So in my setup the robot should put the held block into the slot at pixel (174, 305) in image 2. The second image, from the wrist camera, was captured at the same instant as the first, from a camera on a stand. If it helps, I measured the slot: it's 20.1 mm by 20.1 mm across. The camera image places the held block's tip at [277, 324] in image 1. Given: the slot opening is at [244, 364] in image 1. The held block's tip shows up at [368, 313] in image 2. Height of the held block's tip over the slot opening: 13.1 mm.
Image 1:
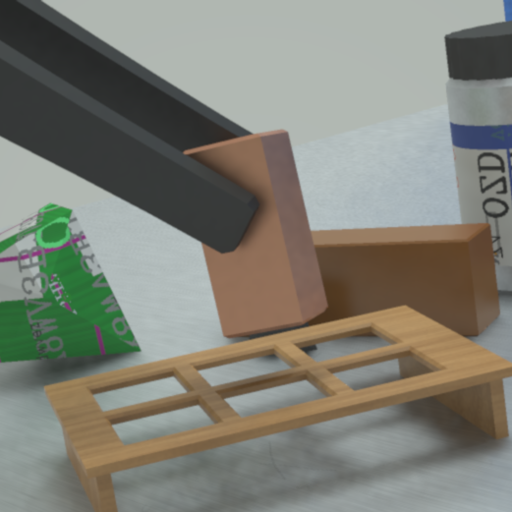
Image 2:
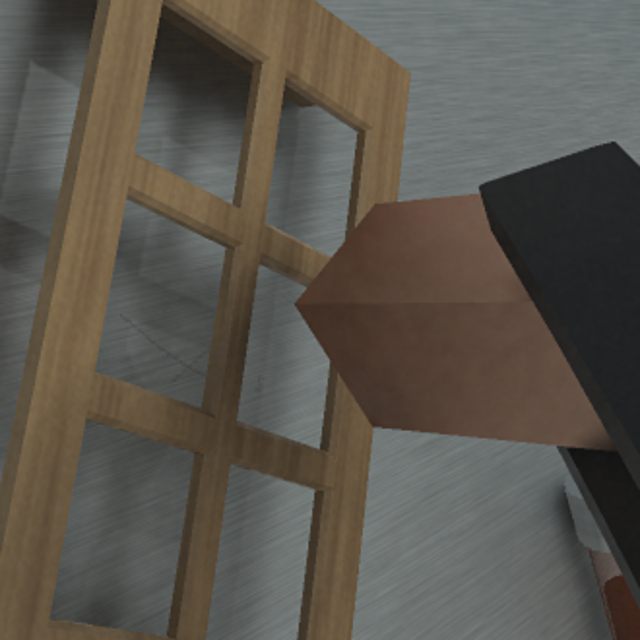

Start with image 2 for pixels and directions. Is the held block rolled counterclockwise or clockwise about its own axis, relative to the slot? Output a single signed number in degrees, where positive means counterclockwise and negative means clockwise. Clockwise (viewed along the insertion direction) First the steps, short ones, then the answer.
Across its tip, its midline runs from [333, 258] to [401, 367]
Matched to the slot, that would run from [319, 294] to [414, 331]
So it's rolled about 34° clockwise
So: -34

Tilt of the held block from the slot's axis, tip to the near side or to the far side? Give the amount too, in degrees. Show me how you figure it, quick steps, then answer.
If it were straight, the held block would be seen about 58° from end-on
It's seen about 48° from end-on
Its back end leans 58 - 48 = 10° to the near side, so its tip points to the far side
So: Far side, 10°

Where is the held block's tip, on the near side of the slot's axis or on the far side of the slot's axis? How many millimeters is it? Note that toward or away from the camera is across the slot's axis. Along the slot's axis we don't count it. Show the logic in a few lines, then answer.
Image 2: tip at [368, 313], slot at [174, 305]
Image 1: tip at [277, 324], slot at [244, 364]
Let g be the gap along the axis, d the offset away from image 2's camera, and s the offset downward in image 2
s ≈ 0.8 mm
In image 2 it looks 22.7 mm out along the axis: 0.76 g + 0.65 d = 22.7
In image 1 it looks 7.4 mm out along the axis: 0.96 g - 0.25 d - 0.13 s = 7.4
Solving: g = 13.0 mm, d = 19.8 mm
So: Far side, 19.8 mm

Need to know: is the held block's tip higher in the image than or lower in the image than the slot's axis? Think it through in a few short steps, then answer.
Tip at [368, 313], slot at [174, 305]
Gap along the axis ≈ 13.1 mm
Pushed straight in, it lands at [276, 312]
Its miss has a component of 6.7 px toward the bottom of the picture
Scale that way ≈ 8.41 px/mm
Offset = 6.7 / 8.41 = 0.8 mm
So: Lower
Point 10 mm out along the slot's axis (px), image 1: [237, 323]
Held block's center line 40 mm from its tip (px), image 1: [235, 144]
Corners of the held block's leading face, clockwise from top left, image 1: [229, 338], [255, 324], [324, 311], [301, 325]
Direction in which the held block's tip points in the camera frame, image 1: [0.23, 0.97, 0.09]
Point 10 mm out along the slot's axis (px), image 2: [244, 305]
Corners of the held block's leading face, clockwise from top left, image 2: [369, 214], [434, 321], [367, 416], [296, 305]
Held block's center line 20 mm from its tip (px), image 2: [517, 313]
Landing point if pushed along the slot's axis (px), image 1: [286, 381]
